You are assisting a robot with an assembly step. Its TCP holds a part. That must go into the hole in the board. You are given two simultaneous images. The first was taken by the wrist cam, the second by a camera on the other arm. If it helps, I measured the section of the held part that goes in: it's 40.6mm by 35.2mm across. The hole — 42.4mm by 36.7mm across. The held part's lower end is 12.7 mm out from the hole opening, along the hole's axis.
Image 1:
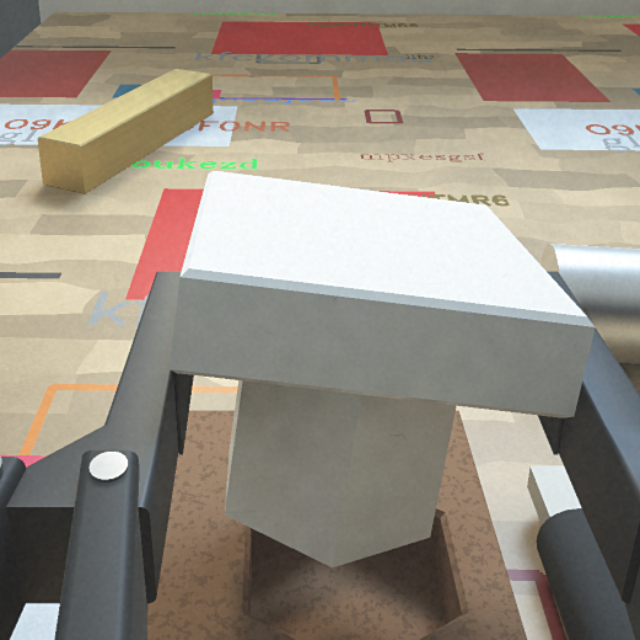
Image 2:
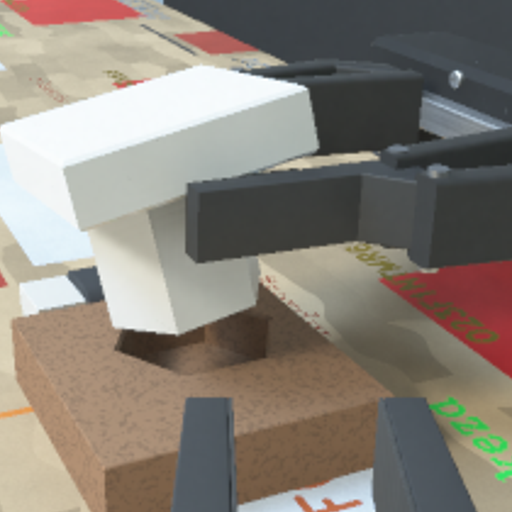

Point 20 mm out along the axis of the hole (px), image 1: (354, 474)
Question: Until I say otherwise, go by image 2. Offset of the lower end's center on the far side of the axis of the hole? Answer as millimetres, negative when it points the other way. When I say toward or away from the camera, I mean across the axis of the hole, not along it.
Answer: -6
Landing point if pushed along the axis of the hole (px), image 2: (189, 344)
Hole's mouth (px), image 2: (195, 332)
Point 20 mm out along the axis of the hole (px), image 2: (195, 262)
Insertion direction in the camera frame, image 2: [0.00, 0.91, 0.41]
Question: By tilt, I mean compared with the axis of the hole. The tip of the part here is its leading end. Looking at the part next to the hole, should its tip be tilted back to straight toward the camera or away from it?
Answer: Its tip should be tilted back away from the camera.
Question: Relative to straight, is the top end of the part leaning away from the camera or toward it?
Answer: It leans 3.1 degrees away from the camera.
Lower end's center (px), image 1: (323, 489)
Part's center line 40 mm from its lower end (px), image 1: (358, 282)
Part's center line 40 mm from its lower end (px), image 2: (151, 145)
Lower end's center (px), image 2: (188, 298)
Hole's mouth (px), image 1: (350, 559)
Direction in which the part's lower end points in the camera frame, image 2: [0.21, 0.91, 0.35]
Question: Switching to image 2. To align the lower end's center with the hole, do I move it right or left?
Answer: Right
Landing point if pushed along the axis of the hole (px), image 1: (322, 542)
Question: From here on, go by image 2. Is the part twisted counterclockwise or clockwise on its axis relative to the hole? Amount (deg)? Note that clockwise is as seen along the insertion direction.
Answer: 0.0°
